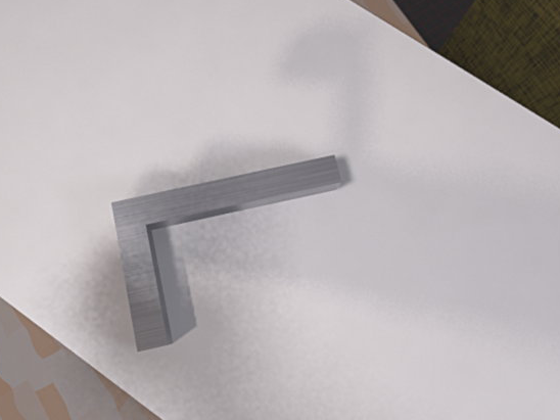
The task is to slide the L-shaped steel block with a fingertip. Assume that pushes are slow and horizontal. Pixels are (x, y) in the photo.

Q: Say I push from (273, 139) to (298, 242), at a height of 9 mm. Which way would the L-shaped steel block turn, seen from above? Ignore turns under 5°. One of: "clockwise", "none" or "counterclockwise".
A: clockwise
